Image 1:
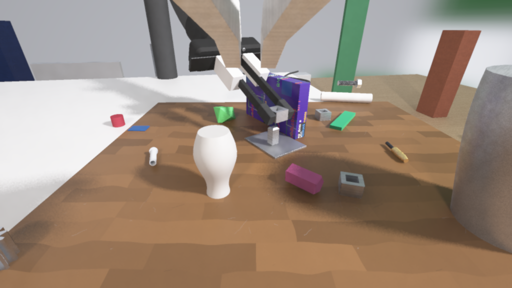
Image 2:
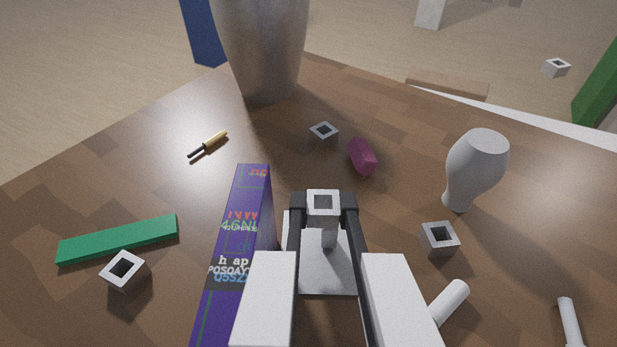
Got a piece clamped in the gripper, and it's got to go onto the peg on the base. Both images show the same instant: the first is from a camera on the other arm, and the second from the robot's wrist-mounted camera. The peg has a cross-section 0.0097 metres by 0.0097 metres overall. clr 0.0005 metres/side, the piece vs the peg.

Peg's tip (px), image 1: (273, 126)
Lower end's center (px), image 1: (276, 119)
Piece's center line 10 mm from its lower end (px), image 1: (277, 111)
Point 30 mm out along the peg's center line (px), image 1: (274, 102)
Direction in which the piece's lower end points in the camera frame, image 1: [0.01, 0.89, 0.46]
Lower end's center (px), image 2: (322, 215)
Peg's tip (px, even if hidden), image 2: (330, 222)
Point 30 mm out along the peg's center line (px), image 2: (333, 190)
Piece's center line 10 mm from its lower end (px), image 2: (323, 204)
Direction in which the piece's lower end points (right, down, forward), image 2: [0.00, 0.70, 0.71]
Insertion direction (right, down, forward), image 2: [0.01, 0.70, 0.71]
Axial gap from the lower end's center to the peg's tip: 8.2 mm
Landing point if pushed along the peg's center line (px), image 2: (321, 223)
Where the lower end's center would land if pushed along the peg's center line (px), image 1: (276, 125)

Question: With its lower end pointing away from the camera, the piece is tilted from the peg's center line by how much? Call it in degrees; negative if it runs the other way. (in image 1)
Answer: 0

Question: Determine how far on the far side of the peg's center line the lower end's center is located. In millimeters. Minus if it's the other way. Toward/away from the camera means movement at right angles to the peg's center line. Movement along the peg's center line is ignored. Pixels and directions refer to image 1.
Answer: 4.0

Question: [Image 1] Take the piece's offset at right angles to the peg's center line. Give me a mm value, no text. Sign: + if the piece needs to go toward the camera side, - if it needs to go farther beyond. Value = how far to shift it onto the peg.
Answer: 4.0

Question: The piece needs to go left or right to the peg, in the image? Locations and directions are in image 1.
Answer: Left

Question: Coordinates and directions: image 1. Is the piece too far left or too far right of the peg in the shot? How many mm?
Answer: Right, 3.4 mm

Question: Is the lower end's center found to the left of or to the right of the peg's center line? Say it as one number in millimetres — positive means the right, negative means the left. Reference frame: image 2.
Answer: -5.1

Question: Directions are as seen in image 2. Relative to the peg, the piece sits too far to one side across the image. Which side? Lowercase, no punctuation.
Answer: left
